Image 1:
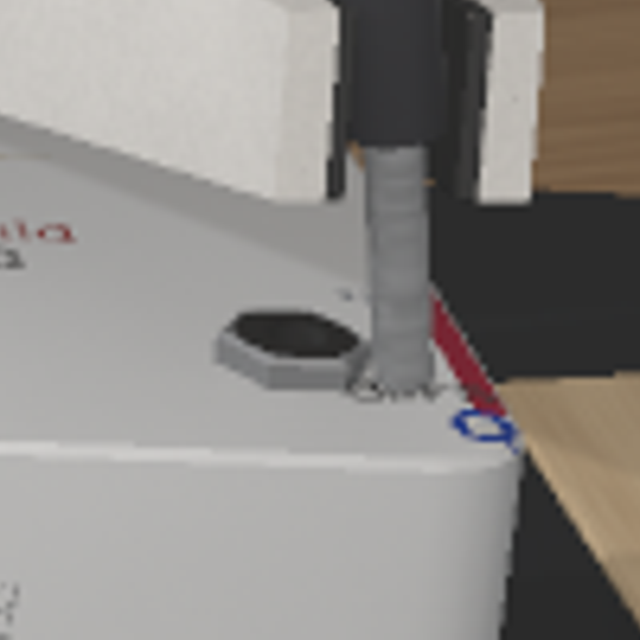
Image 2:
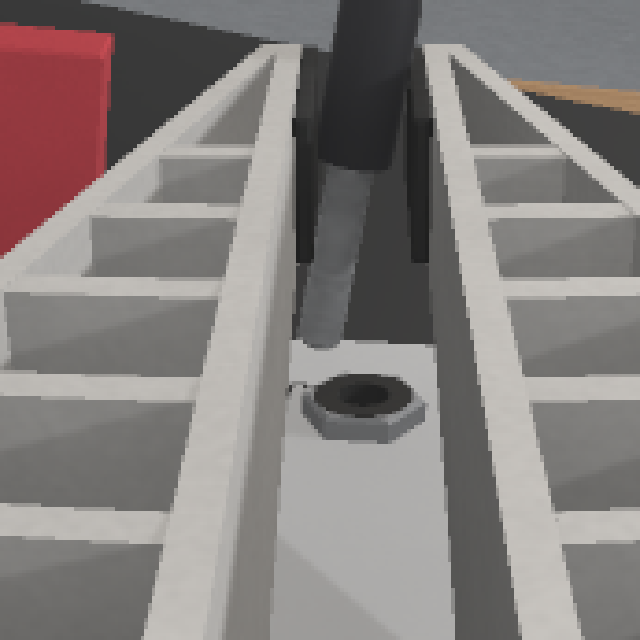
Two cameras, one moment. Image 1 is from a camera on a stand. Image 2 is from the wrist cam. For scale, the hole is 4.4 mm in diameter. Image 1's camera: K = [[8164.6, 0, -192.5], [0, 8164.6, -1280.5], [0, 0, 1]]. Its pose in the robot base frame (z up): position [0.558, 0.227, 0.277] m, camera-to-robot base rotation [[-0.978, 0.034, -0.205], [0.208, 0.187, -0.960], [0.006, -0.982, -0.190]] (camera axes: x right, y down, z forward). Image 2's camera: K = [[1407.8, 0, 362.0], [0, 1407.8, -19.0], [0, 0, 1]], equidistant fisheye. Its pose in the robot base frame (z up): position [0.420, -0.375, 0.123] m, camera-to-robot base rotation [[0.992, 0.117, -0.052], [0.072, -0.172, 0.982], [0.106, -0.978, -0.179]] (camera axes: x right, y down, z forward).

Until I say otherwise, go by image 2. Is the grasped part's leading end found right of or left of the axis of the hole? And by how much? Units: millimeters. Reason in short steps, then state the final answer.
Tip at (318, 342), hole at (363, 395)
Gap along the axis ≈ 0.4 mm
Pushed straight in, it lands at (318, 346)
Its miss has a component of 45.2 px left
Scale that way ≈ 11.43 px/mm
Offset = 45.2 / 11.43 = 4.0 mm
So: 4.0 mm left

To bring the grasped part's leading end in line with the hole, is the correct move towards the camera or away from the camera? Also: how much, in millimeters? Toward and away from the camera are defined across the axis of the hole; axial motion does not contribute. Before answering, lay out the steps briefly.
Image 2: tip at (318, 342), hole at (363, 395)
Image 1: tip at (404, 386), hole at (294, 334)
Let g be the gap along the axis, d the offset away from image 2's camera, and s the offset to the right in image 2
s ≈ -4.0 mm
In image 2 it looks 4.7 mm out along the axis: 0.9 g + 0.45 d + 0.01 s = 4.7
In image 1 it looks -2.3 mm out along the axis: 0.94 g - 0.32 d - 0.14 s = -2.3
Solving: g = 0.3 mm, d = 9.9 mm
So: 9.9 mm towards
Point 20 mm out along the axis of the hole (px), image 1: (330, 48)
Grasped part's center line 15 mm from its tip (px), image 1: (394, 171)
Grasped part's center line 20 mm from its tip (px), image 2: (356, 136)
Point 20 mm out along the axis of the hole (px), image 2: (364, 170)
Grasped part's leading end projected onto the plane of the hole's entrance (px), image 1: (403, 391)

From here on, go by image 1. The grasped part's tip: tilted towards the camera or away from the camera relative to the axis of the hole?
Away

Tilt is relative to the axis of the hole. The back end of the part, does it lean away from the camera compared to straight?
No
